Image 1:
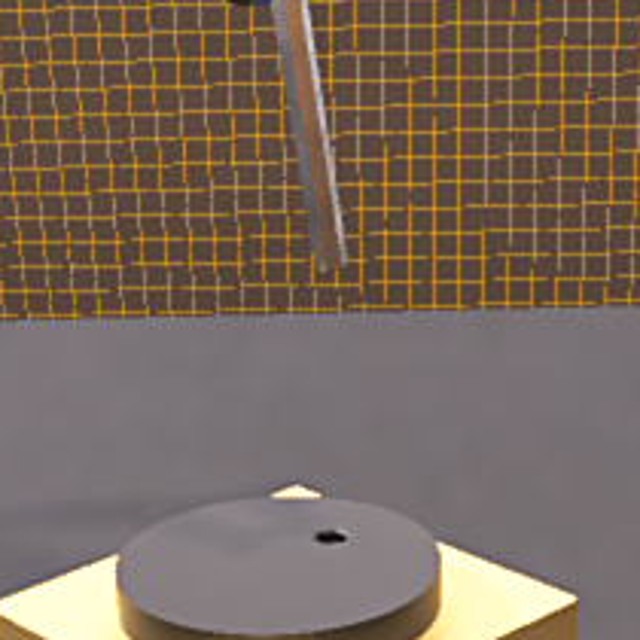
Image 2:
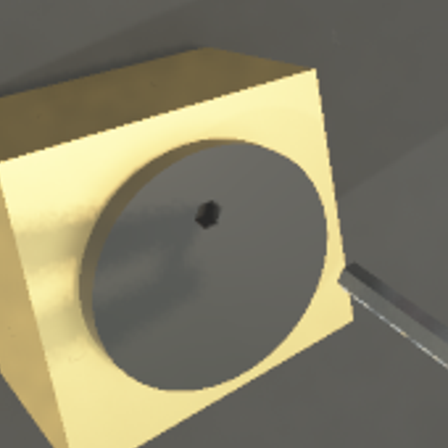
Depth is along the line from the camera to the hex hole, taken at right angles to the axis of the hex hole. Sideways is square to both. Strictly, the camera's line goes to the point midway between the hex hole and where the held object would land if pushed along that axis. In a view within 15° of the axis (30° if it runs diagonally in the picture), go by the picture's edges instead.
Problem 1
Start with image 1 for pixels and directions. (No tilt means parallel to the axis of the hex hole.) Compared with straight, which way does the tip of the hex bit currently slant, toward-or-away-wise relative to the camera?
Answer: Away from the camera

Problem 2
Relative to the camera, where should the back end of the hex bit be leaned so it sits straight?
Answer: Away from the camera

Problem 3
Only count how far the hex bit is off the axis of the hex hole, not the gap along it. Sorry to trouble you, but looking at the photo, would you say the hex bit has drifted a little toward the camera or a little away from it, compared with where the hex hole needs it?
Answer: toward

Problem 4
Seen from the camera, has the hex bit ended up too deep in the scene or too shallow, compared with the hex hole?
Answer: Too shallow

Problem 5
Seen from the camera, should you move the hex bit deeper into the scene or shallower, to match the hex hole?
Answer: Deeper

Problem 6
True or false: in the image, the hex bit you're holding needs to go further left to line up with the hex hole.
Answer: True

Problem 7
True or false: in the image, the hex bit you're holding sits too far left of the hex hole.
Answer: False

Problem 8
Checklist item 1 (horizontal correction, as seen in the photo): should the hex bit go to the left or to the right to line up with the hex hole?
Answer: Left

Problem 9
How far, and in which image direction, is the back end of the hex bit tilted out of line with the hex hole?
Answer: 7° to the left

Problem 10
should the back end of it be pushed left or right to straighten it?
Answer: right

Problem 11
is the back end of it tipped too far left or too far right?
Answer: left
